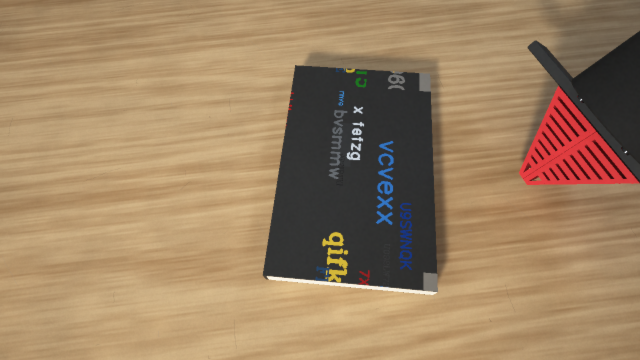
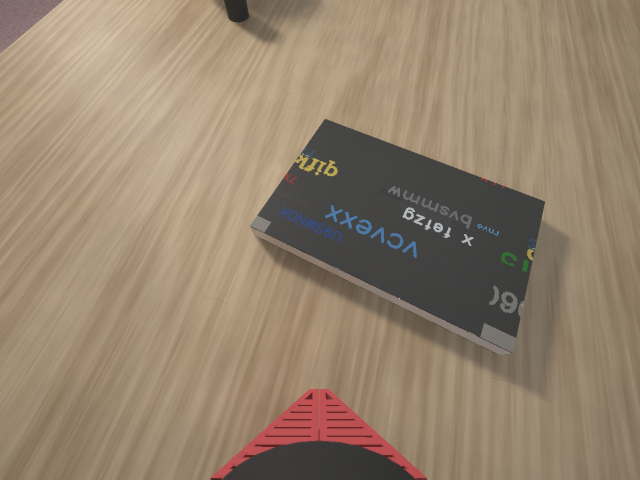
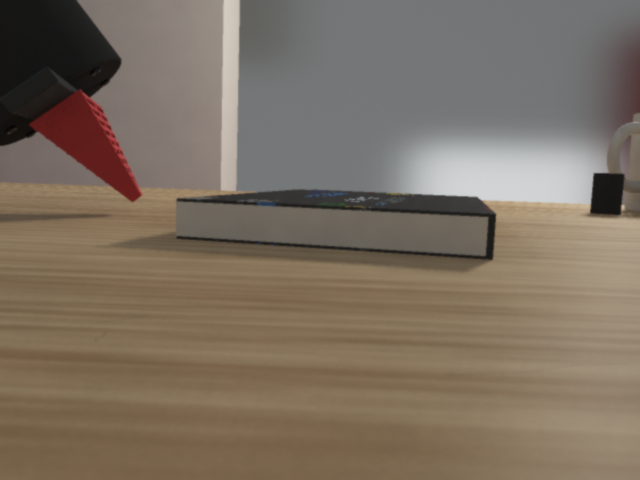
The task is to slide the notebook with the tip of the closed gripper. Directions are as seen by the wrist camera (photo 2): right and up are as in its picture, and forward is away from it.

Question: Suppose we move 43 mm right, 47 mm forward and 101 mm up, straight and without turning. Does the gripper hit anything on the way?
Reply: Yes.

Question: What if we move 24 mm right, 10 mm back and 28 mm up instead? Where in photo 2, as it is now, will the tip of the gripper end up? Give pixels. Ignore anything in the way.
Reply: [373, 342]

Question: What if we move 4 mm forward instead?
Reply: [319, 388]

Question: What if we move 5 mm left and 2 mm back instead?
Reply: [307, 396]

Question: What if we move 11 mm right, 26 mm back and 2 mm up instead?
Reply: [346, 424]

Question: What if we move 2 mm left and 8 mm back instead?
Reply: [313, 403]
